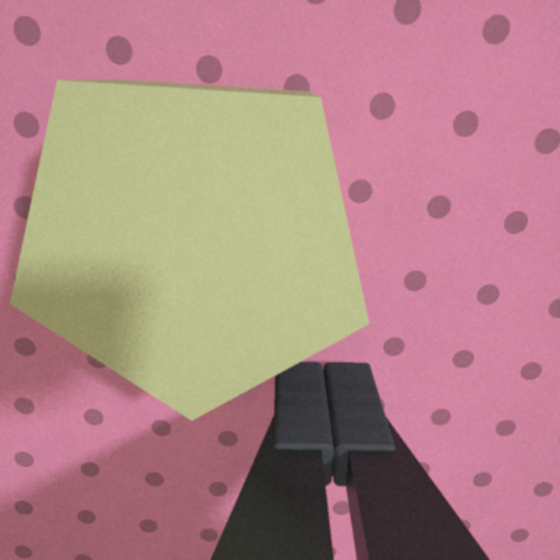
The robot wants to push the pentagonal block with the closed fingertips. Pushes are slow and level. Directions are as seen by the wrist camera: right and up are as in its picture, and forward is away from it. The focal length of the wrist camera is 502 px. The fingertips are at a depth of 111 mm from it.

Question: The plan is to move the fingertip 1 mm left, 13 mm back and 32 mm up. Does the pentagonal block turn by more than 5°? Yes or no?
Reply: Yes
